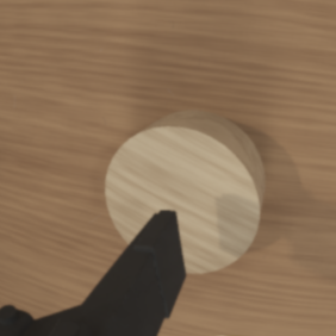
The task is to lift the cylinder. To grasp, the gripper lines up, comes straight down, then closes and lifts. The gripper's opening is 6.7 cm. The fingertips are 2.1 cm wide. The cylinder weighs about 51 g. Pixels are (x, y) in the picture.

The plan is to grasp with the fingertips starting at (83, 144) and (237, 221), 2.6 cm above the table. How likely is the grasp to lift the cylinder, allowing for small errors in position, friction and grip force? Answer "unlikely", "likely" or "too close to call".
unlikely
